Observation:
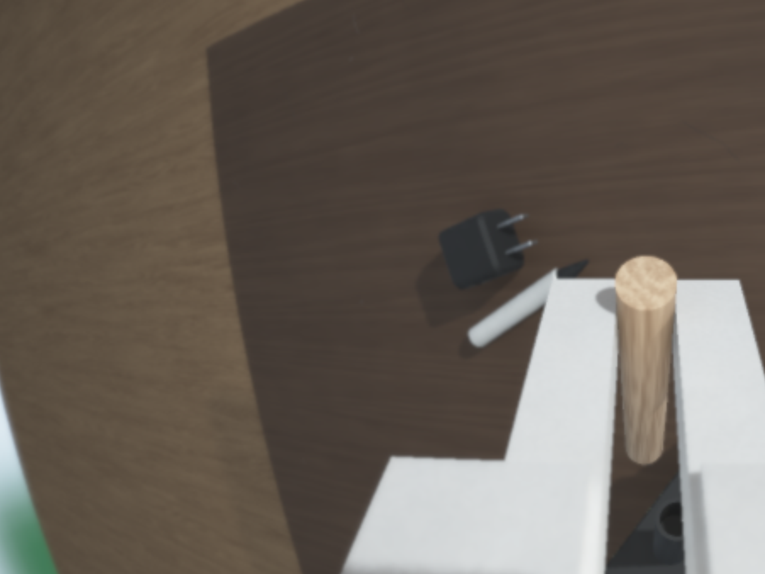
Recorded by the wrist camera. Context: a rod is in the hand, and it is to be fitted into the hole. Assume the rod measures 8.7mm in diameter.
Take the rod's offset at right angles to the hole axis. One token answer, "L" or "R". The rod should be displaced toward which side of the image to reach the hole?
R

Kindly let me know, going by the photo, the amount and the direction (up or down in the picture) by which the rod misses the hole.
Up, 6.8 mm

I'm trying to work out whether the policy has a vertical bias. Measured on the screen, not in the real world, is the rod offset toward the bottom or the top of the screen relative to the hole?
Top

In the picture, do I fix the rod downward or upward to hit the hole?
Fix it downward in the picture.
